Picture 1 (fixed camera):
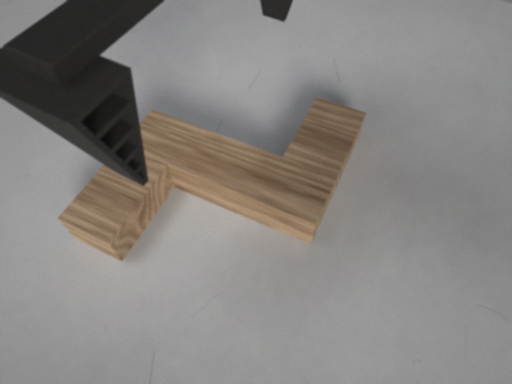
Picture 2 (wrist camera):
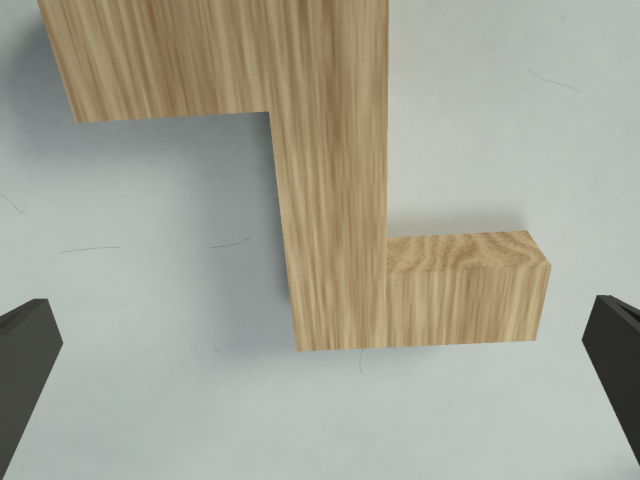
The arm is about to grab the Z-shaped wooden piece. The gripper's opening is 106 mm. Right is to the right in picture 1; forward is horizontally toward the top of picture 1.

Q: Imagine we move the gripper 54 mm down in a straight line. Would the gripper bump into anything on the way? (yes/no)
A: no
